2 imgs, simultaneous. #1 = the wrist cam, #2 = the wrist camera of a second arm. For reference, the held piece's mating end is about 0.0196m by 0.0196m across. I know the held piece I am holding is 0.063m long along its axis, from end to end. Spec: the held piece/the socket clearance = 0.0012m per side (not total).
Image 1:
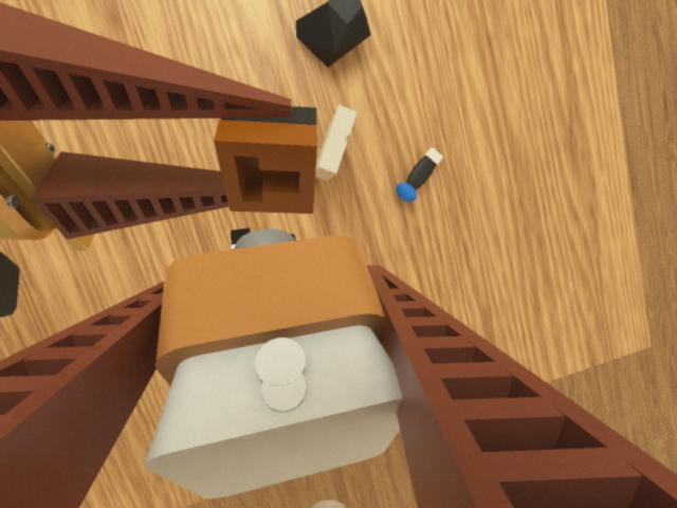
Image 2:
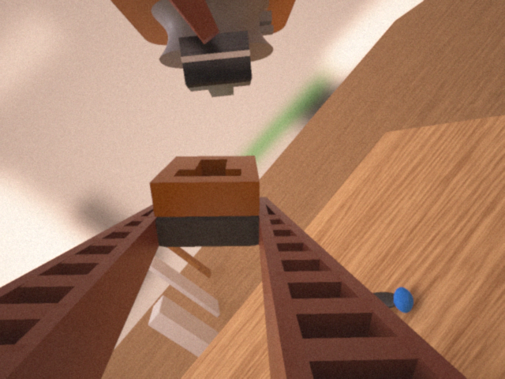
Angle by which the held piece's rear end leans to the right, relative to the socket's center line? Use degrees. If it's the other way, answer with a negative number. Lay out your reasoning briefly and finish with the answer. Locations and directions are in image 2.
Tip at (221, 91)
20 mm back along its center line: (213, 24)
If it were straight, that would be at (218, 20)
The difference has a component of 5.3 px to the left
At about 3.26 px/mm, that's 5.3 / 3.26 = 1.6 mm
Its rear end leans asin(1.6 / 20) = 5° that way, so its tip points to the right
Answer: -5
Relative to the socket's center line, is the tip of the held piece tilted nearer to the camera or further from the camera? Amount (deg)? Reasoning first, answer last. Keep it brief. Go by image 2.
Tip at (221, 91)
20 mm back along its center line: (213, 24)
If it were straight, that would be at (218, 20)
The difference has a component of 3.1 px further from the camera
At about 0.8 px/mm, that's 3.1 / 0.8 = 3.9 mm
Its rear end leans asin(3.9 / 20) = 11° that way, so its tip points nearer to the camera
Answer: 11° nearer
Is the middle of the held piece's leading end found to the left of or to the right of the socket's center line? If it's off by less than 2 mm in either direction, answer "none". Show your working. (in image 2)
Tip at (221, 91), socket at (211, 166)
Gap along the axis ≈ 25.7 mm
Pushed straight in, it lands at (224, 166)
Its miss has a component of 13.1 px to the right
Scale that way ≈ 2.76 px/mm
Offset = 13.1 / 2.76 = 4.7 mm
Answer: Right
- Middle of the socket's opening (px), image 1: (269, 181)
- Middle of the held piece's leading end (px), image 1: (265, 245)
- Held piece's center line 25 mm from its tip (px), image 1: (274, 309)
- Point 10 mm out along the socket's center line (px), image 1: (267, 201)
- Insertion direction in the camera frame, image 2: [0.00, 0.93, 0.36]
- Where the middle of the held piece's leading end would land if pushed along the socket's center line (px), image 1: (271, 191)
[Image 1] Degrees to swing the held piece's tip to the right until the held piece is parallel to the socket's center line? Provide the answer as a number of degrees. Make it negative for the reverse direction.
10
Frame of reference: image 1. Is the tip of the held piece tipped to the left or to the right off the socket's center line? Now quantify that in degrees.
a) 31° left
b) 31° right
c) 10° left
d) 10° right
c
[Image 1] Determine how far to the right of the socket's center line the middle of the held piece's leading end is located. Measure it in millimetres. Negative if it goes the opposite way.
1.1
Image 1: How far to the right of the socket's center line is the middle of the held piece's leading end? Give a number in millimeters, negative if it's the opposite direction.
1.1
